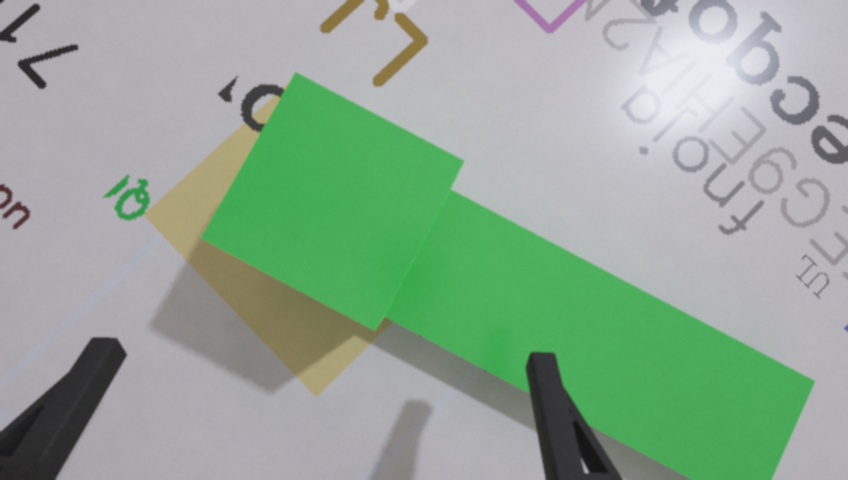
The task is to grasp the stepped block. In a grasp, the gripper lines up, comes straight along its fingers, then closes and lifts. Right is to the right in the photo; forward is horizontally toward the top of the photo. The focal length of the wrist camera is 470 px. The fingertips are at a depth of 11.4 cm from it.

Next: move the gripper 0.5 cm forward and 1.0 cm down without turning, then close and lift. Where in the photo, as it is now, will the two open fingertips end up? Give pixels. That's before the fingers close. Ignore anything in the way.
(148, 321) and (516, 333)

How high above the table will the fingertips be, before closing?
3.1 cm

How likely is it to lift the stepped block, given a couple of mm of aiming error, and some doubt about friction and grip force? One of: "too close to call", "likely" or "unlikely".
unlikely
